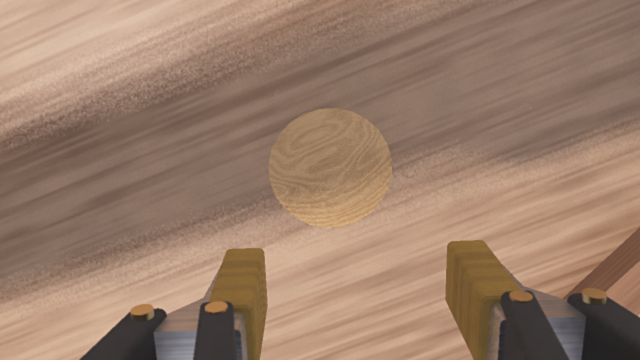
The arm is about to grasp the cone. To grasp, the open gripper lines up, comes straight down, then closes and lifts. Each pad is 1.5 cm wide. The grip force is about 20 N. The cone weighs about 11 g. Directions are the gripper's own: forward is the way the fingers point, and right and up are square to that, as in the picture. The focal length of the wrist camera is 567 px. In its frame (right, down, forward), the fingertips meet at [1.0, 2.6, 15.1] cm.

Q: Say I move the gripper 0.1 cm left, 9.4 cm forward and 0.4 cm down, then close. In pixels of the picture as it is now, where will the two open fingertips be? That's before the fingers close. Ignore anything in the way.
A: [280, 189] and [392, 185]

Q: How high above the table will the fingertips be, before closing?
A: 2.3 cm

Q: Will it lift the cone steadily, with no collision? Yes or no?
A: No

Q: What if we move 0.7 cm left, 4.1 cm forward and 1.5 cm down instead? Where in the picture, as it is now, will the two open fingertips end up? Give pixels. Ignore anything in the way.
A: [255, 267] and [395, 262]

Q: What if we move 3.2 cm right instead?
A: [386, 274] and [565, 268]

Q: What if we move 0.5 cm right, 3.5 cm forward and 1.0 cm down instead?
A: [292, 257] and [436, 252]

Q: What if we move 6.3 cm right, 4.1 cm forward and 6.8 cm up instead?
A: [470, 6] and [627, 1]
